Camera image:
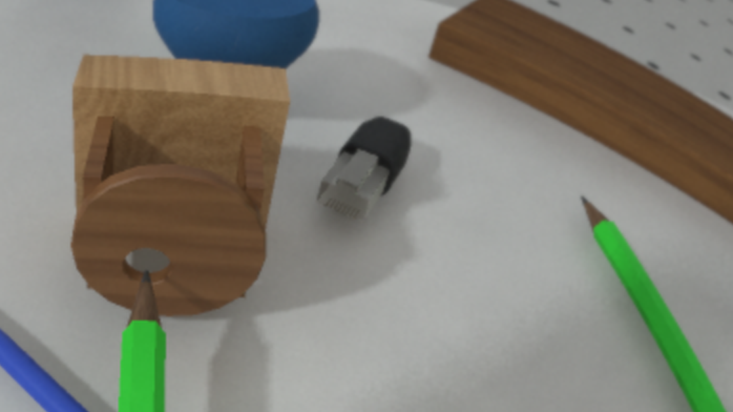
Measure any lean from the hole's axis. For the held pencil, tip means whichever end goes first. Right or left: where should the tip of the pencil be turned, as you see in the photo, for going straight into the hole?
right
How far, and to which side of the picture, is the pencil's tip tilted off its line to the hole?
2° to the left
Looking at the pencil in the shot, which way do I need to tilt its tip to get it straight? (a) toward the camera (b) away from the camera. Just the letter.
b
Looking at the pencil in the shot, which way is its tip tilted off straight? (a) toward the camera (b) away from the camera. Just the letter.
a
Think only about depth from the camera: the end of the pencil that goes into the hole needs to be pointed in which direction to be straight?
Away from the camera
